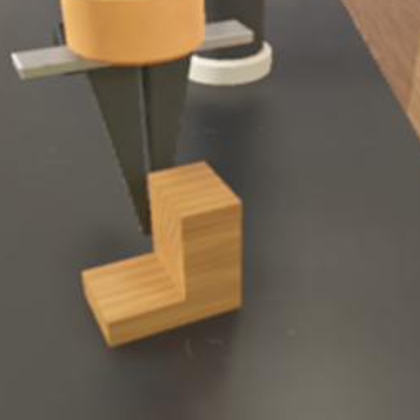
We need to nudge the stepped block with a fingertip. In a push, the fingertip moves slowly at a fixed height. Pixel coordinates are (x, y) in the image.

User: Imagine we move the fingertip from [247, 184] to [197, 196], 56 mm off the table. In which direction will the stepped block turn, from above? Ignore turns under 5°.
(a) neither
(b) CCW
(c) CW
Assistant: b
